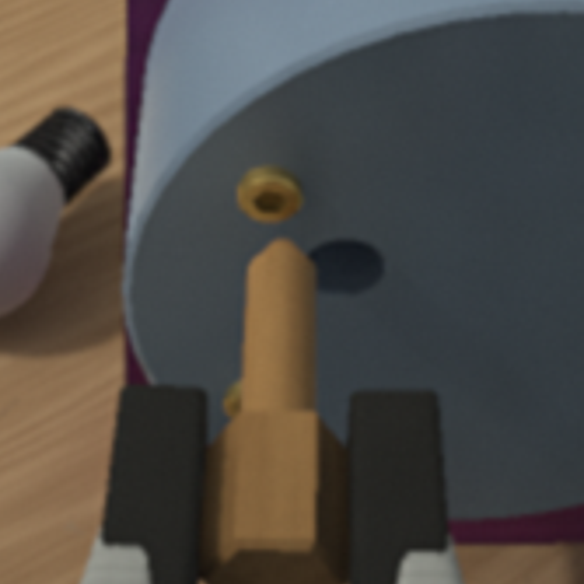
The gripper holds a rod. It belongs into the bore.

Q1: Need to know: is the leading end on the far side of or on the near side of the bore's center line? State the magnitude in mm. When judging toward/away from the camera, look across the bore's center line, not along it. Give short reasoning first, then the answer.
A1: Leading end at (282, 247), bore at (343, 268)
Gap along the axis ≈ 1.9 mm
Pushed straight in, it lands at (282, 230)
Its miss has a component of 39.4 px to the near side
Scale that way ≈ 8.75 px/mm
Offset = 39.4 / 8.75 = 4.5 mm
=> near side, 4.5 mm

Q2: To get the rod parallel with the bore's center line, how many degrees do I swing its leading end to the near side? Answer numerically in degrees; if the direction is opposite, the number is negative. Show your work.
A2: Leading end at (282, 247)
30 mm back along its center line: (274, 551)
If it were straight, that would be at (280, 564)
The difference has a component of 12.4 px to the near side
At about 8.4 px/mm, that's 12.4 / 8.4 = 1.5 mm
Its tail end leans asin(1.5 / 30) = 3° that way, so its leading end points to the far side
=> 3

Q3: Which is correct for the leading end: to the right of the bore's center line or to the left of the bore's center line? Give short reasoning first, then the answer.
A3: Leading end at (282, 247), bore at (343, 268)
Gap along the axis ≈ 1.9 mm
Pushed straight in, it lands at (282, 230)
Its miss has a component of 60.5 px left
Scale that way ≈ 12.71 px/mm
Offset = 60.5 / 12.71 = 4.8 mm
=> left
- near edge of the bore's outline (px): (343, 239)
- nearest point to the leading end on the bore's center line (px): (344, 285)
